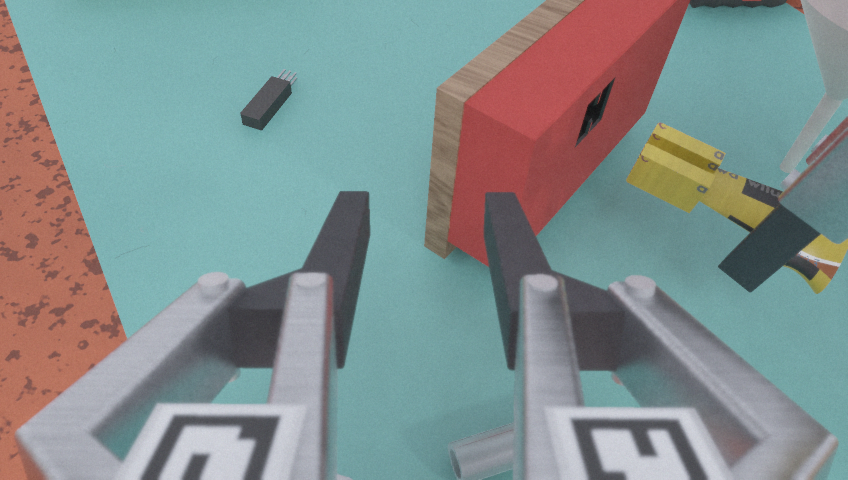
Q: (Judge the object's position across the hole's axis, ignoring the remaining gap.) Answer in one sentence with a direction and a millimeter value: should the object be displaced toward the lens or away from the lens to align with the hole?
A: It should be displaced 3.5 mm away from the lens.
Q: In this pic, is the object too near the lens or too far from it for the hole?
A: Too near
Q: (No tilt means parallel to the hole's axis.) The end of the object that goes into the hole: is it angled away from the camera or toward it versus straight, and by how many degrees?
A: Toward the camera, 10°
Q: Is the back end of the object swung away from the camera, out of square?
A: Yes
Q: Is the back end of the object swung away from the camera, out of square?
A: Yes
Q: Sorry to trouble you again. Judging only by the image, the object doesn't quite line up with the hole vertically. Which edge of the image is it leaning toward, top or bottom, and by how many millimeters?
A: Bottom, 3.9 mm
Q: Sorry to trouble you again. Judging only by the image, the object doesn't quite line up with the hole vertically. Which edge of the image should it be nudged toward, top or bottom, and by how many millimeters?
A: Top, 3.9 mm
